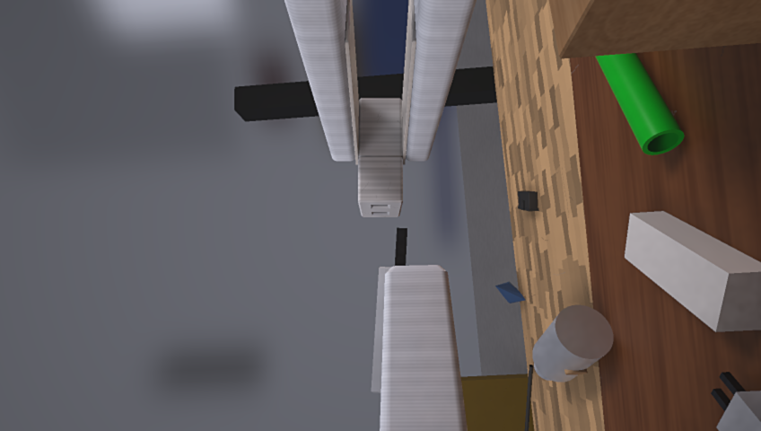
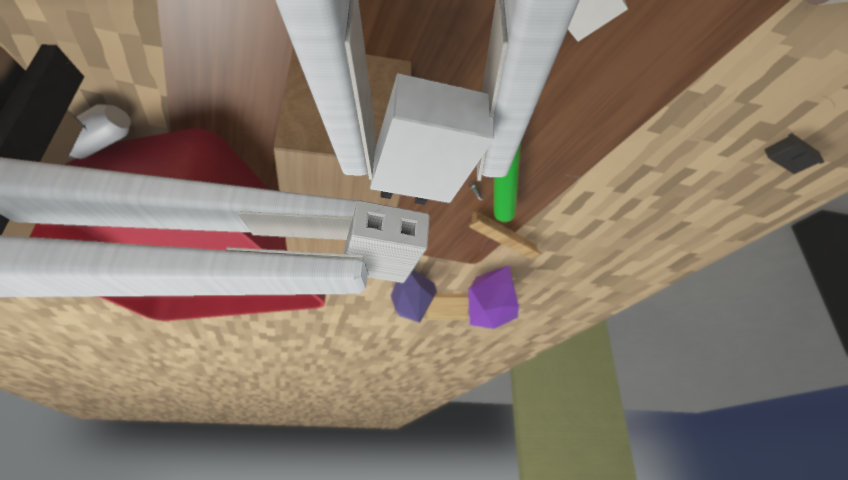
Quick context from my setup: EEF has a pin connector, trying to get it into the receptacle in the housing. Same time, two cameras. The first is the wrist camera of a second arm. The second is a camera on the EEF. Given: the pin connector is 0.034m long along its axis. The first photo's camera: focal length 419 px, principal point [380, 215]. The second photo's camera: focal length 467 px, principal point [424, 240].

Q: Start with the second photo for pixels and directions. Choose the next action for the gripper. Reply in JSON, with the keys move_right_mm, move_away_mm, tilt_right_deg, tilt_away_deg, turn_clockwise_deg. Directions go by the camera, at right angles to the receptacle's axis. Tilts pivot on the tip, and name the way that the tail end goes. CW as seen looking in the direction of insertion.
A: {"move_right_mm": 0.3, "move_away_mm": -5.1, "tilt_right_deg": -1, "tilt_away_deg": 4, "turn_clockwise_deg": 2}
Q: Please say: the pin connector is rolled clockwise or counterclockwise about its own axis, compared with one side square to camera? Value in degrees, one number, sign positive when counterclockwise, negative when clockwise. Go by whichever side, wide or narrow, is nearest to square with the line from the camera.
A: 18
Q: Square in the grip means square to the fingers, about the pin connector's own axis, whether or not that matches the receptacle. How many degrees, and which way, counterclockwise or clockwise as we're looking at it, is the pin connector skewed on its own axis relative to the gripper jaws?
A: 3 degrees clockwise
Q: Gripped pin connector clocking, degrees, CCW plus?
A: -3°
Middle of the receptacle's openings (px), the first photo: [380, 210]
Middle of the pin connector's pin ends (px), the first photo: [401, 231]
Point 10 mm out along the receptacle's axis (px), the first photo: [380, 253]
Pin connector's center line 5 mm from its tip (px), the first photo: [400, 253]
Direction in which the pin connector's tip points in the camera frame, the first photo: [0.06, -0.98, 0.20]
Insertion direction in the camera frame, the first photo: [0.00, -0.98, 0.19]
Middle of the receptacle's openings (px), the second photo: [392, 224]
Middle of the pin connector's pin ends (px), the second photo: [403, 196]
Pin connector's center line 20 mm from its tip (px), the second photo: [424, 150]
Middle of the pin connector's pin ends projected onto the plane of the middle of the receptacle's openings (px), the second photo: [398, 206]
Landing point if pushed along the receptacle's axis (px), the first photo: [401, 211]
